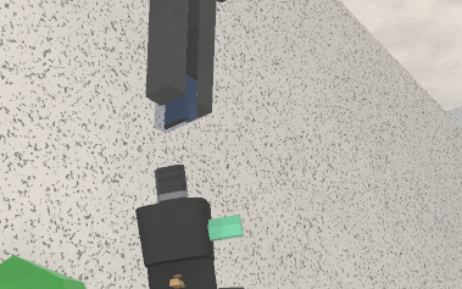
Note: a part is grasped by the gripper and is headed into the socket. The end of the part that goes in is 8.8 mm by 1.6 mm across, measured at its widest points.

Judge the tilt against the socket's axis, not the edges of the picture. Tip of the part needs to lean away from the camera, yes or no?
Yes
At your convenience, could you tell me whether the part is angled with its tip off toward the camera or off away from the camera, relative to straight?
Toward
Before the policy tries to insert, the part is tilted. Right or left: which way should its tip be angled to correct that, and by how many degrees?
Right, 9 degrees
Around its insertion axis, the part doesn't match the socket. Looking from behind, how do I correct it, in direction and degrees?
Counter-clockwise by 28°
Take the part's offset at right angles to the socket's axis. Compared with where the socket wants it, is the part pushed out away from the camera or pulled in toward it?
Pushed out
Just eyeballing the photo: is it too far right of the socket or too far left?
It's too far left.
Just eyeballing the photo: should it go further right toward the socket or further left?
It should go further right.
